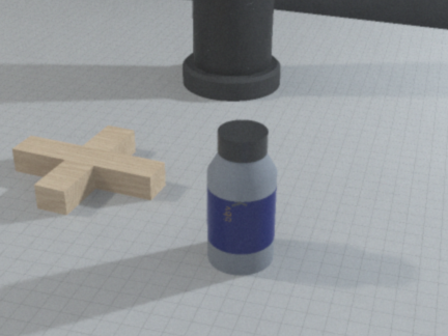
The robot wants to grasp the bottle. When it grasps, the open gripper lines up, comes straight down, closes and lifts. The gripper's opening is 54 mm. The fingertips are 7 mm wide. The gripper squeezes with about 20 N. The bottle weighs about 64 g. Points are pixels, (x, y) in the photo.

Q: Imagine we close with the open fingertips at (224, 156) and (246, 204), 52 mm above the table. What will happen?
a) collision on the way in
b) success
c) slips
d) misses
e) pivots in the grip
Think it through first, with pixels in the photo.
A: Way in: clear.
The fingers overlap it by 32 mm from their tips.
Width at the pads: 39 mm
Once gripped, the pads press on it head-on.
Weight: about 64 g
Center of mass: (241, 202), 4 mm horizontally from the middle of where it's gripped
The pads can hold that.
Answer: b
